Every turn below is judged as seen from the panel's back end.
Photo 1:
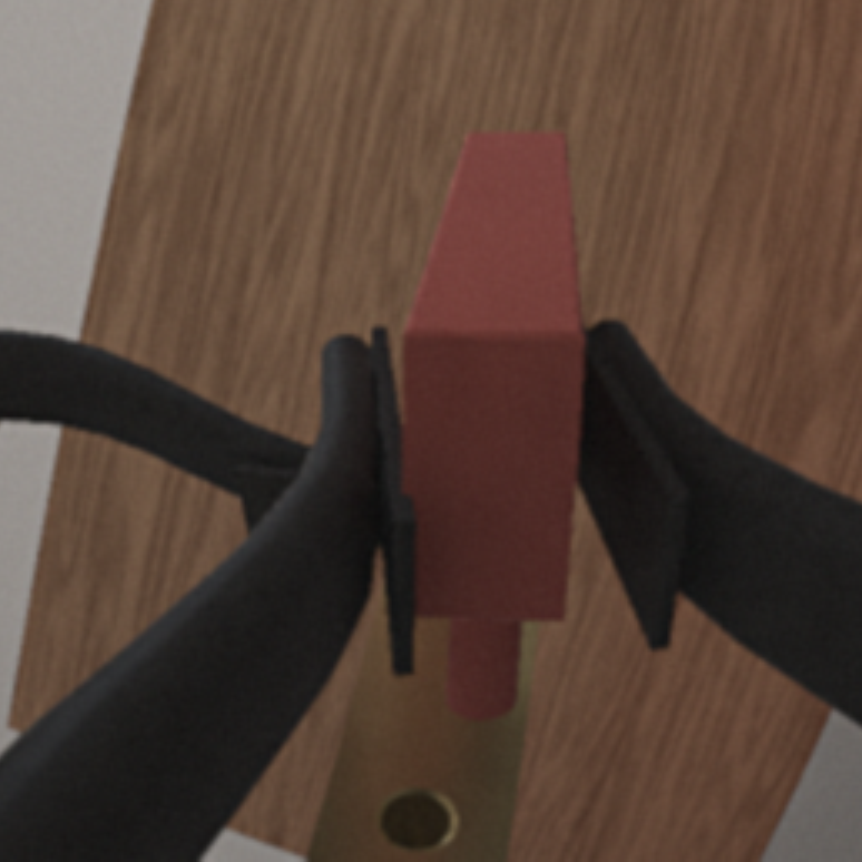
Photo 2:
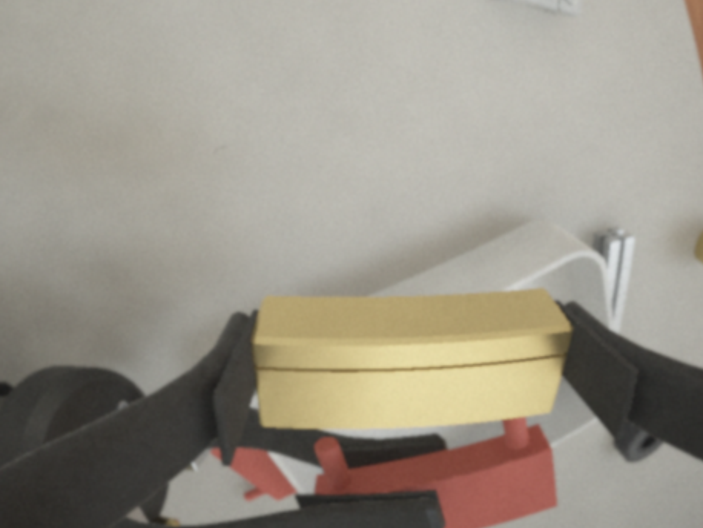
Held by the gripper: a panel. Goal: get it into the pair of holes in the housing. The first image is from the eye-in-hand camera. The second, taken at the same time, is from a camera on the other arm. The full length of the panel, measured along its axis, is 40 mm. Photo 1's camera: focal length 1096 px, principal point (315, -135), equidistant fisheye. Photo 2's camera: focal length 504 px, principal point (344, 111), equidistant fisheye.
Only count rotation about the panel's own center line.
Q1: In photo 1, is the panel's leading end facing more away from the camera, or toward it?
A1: away

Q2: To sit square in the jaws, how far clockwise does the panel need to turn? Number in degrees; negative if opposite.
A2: -11

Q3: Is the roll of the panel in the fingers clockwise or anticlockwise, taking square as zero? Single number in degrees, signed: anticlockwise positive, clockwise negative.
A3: -11
